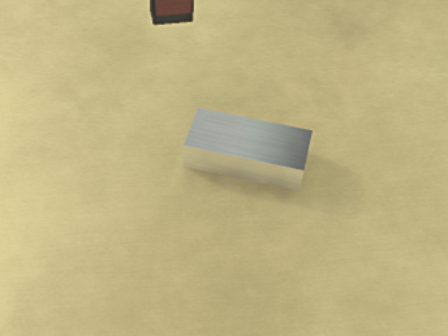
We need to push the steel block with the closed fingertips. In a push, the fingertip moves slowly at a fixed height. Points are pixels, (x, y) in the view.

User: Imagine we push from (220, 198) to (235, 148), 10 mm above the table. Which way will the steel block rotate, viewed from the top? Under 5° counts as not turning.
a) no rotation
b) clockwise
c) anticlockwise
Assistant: b
